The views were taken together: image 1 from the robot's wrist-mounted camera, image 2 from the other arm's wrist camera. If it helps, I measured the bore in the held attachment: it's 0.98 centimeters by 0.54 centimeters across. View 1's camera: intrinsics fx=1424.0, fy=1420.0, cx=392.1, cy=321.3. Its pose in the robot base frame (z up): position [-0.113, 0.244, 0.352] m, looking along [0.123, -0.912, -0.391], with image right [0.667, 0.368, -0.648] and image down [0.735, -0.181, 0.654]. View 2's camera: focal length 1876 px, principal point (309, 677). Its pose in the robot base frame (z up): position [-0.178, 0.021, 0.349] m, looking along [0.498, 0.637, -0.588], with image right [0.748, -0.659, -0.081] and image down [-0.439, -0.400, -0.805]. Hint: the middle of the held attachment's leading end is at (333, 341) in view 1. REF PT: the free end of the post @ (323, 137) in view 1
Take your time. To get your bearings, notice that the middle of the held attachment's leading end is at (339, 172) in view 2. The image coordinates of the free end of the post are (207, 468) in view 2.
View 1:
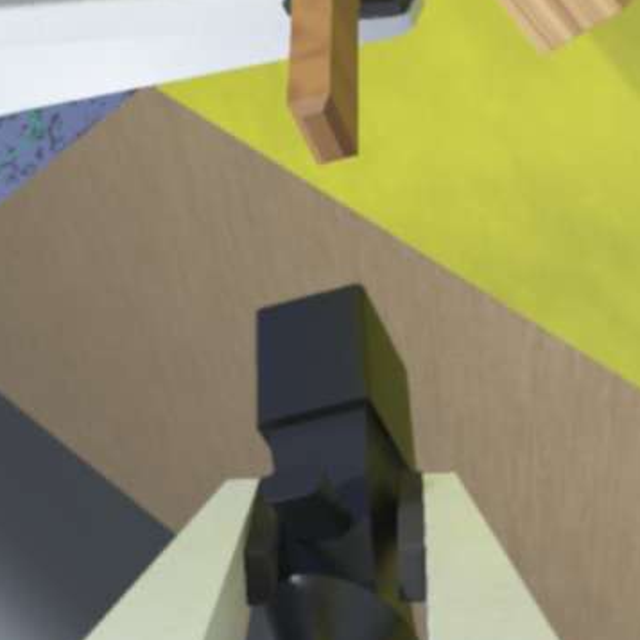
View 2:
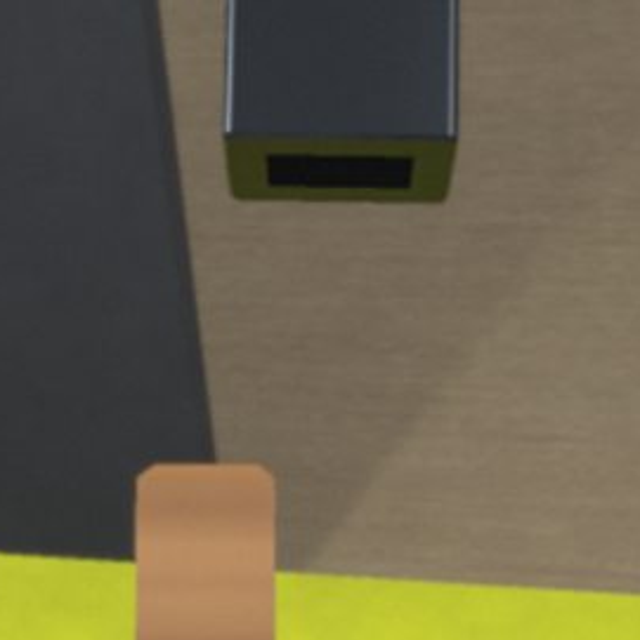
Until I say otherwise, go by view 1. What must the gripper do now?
Tilt the held attachment's rear end 2.9° to the left, pivoting on its leading end. Move the held attachment 1.5 mm to the left and 8.9 mm toward the viewer. Then guide it straight on.
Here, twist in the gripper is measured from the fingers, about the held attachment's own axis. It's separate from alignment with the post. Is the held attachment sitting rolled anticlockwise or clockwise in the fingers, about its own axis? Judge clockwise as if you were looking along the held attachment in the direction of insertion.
Anticlockwise
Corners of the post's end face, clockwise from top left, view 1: (300, 116), (322, 111), (344, 157), (323, 163)
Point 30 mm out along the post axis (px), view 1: (317, 364)
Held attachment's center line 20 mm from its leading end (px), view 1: (342, 513)
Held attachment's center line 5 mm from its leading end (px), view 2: (340, 101)
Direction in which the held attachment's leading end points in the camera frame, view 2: [-0.02, 0.99, -0.15]
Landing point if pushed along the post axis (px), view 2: (340, 462)
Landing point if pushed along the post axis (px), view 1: (336, 199)
